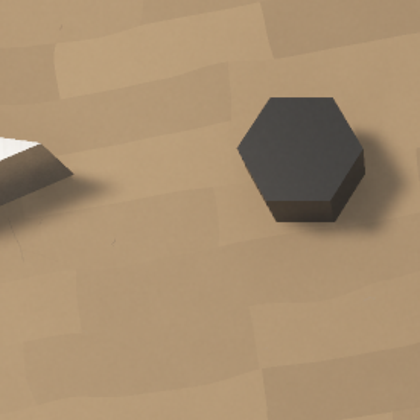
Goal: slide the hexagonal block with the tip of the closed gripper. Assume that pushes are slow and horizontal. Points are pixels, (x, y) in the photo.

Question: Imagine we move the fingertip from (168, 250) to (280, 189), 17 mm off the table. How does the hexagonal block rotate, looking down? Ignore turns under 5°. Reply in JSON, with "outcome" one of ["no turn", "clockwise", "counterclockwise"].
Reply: {"outcome": "counterclockwise"}
